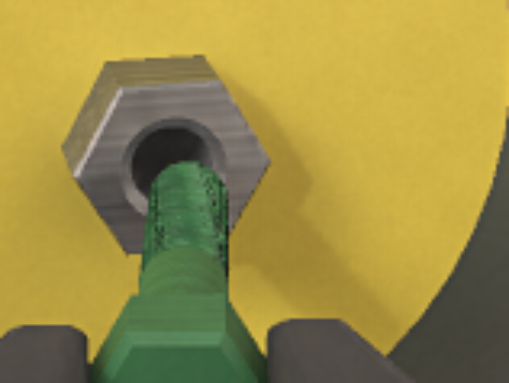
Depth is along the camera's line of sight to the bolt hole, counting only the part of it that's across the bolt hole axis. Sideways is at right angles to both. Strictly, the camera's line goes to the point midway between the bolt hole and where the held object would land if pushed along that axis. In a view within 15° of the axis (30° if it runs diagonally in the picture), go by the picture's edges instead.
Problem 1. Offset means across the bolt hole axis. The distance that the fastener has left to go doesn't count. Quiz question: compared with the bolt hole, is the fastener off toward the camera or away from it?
Away from it

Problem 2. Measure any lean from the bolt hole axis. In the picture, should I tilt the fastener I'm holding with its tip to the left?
Yes
